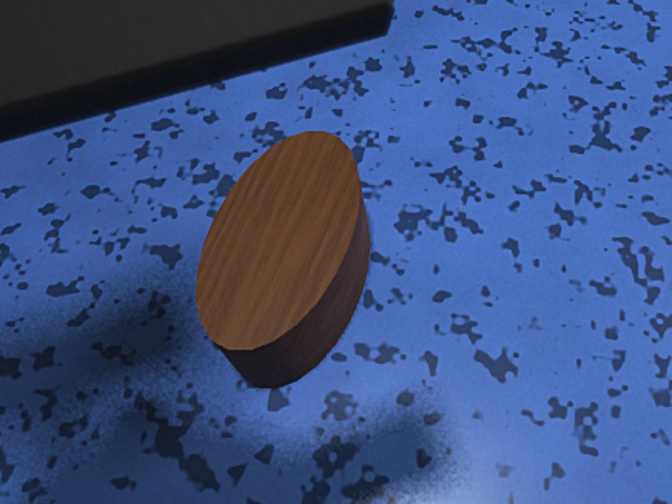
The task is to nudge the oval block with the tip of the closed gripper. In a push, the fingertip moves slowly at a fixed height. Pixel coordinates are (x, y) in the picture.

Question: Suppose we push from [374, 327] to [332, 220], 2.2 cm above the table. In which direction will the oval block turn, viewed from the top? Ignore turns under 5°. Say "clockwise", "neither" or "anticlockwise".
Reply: anticlockwise
